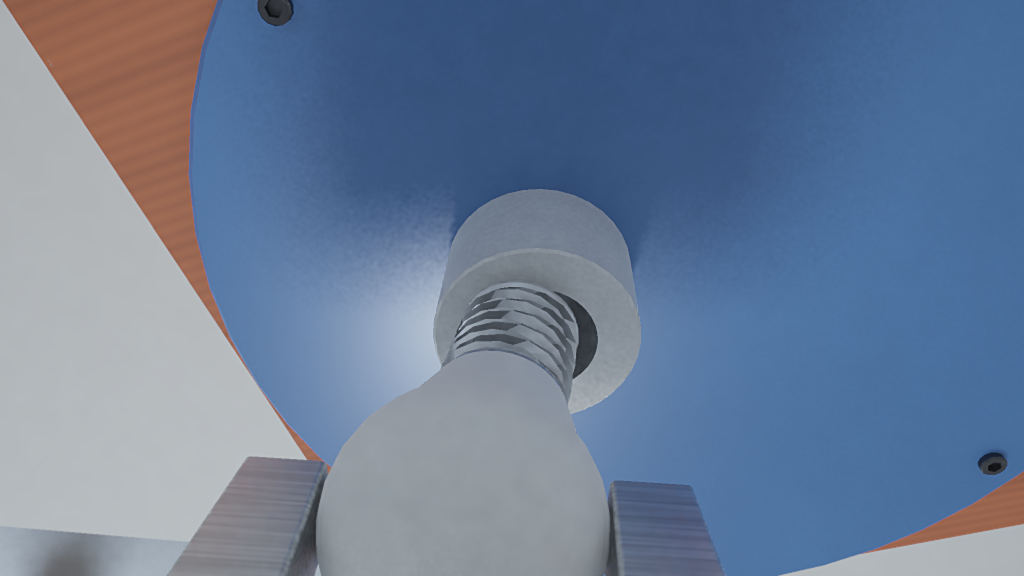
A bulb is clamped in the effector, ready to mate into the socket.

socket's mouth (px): [536, 340]
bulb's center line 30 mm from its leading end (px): [476, 484]
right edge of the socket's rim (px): [597, 343]
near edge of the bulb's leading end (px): [523, 282]
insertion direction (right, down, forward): [0.05, -0.53, 0.85]
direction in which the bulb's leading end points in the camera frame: [0.17, -0.52, 0.84]
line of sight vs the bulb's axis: 36°
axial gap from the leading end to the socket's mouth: 1.1 mm
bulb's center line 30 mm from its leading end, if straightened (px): [511, 487]
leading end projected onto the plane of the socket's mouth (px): [521, 323]
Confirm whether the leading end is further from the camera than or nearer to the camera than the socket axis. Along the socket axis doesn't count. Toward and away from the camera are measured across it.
nearer
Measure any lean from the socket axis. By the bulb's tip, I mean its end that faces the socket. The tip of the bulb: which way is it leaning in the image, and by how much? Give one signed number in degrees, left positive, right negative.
-7°
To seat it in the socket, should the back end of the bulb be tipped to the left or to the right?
right
